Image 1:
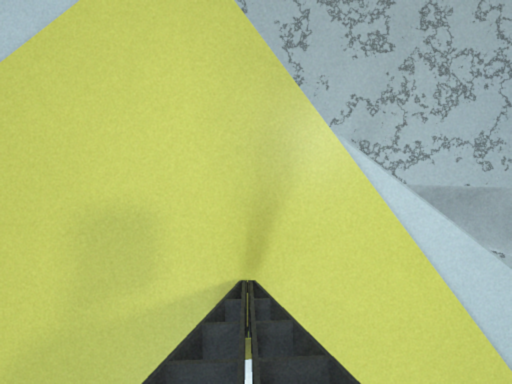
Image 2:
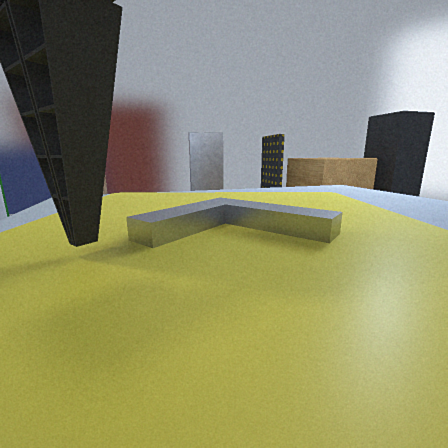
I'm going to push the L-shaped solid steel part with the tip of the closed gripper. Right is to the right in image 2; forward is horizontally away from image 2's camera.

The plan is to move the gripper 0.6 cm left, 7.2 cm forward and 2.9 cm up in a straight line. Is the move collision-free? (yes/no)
yes
